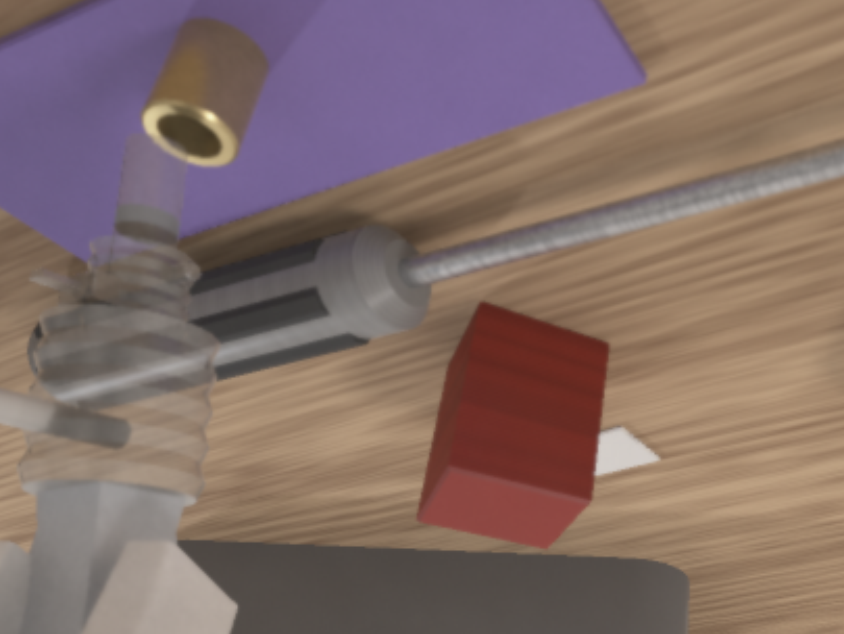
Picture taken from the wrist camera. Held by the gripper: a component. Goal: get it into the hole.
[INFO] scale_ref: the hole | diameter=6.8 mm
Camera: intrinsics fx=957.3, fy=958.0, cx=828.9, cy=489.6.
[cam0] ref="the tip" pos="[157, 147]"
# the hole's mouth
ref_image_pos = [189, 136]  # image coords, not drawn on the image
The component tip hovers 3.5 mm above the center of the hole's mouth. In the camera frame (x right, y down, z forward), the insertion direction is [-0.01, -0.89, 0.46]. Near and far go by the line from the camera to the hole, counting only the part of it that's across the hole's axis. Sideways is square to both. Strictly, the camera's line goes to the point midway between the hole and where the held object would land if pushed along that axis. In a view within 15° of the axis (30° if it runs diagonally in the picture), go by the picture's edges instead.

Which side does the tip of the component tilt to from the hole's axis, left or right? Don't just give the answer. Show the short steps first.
Tip at [157, 147]
30 mm back along its center line: [125, 395]
If it were straight, that would be at [65, 362]
The difference has a component of 69.8 px right
At about 11.99 px/mm, that's 69.8 / 11.99 = 5.8 mm
Its rear end leans asin(5.8 / 30) = 11° that way, so its tip points left
Answer: left
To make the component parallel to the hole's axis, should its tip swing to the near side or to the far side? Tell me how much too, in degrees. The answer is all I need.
far side, 10°
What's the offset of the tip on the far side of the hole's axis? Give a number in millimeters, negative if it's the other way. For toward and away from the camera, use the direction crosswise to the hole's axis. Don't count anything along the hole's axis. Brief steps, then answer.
Tip at [157, 147], hole at [189, 136]
Gap along the axis ≈ 3.5 mm
Pushed straight in, it lands at [166, 125]
Its miss has a component of 0.5 px to the near side
Scale that way ≈ 5.4 px/mm
Offset = 0.5 / 5.4 = 0.1 mm
Answer: -0.1
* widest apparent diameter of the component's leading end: 64 px
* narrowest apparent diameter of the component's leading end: 24 px
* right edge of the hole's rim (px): [221, 151]
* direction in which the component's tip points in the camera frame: [-0.03, -0.98, 0.21]
